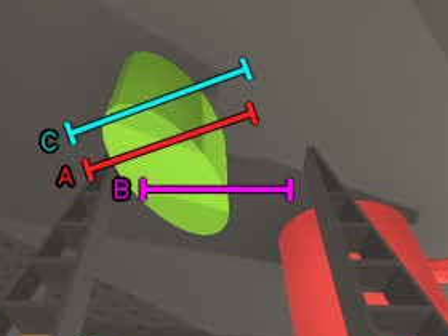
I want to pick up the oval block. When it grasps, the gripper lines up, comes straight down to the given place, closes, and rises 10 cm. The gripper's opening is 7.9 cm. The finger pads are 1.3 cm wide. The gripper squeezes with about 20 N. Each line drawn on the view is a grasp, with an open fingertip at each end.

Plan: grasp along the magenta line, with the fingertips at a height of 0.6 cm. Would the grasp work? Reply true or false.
false
